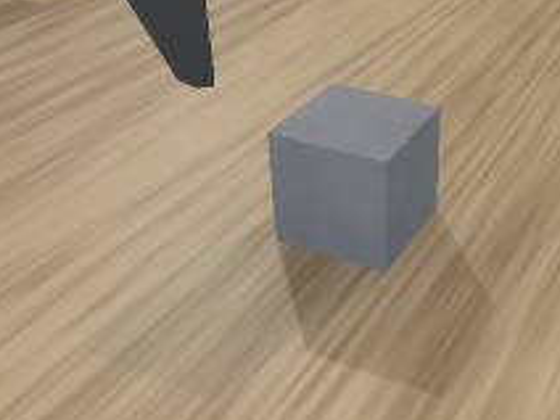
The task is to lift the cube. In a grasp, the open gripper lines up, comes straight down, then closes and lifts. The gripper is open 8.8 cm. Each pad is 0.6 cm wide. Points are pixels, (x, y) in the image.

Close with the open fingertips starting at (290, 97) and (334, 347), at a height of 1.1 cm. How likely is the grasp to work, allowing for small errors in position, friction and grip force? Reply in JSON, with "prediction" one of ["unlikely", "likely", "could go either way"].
{"prediction": "unlikely"}
